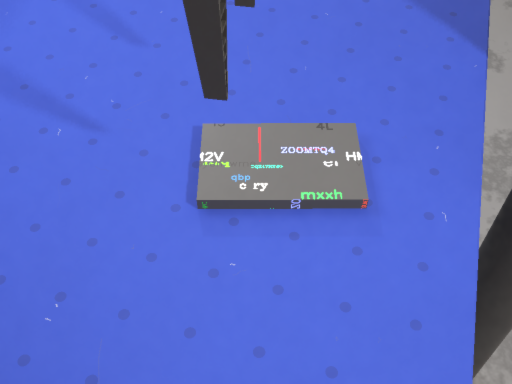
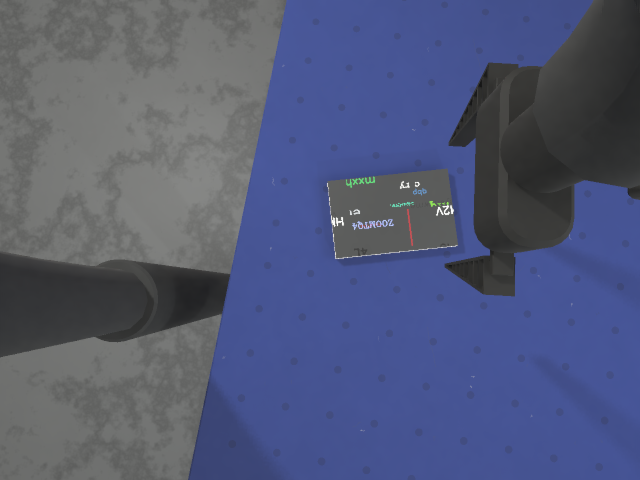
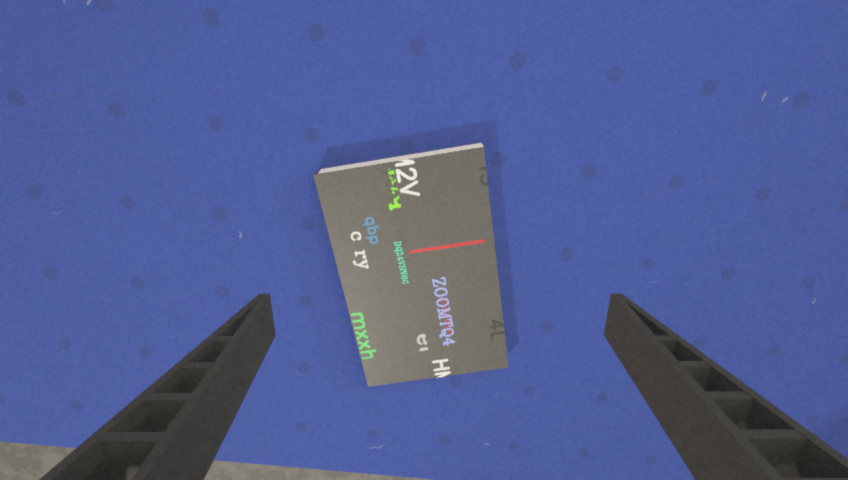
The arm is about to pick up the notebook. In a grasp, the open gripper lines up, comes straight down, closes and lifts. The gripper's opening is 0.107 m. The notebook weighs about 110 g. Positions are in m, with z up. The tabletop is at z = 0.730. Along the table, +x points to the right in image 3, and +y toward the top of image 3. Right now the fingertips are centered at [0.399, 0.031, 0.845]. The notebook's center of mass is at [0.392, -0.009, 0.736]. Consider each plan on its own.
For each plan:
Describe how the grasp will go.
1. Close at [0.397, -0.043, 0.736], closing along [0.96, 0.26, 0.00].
It's held firmly, and lifts cleanly.
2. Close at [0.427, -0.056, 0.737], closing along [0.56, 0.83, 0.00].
It slips out as the fingers close.
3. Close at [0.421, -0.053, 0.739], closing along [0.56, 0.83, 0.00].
It slips out as the fingers close.
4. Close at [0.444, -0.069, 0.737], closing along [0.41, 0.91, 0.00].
It slips out as the fingers close.
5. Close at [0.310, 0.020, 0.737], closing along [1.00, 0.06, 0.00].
A finger hits the notebook on the way in.
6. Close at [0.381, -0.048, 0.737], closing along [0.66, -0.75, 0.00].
A finger hits the notebook on the way in.
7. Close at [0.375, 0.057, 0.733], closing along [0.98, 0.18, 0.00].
It's held firmly, and lifts cleanly.
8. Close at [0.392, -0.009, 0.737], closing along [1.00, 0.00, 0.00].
It's held firmly, and lifts cleanly.
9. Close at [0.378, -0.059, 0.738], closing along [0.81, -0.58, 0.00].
It slips out as the fingers close.
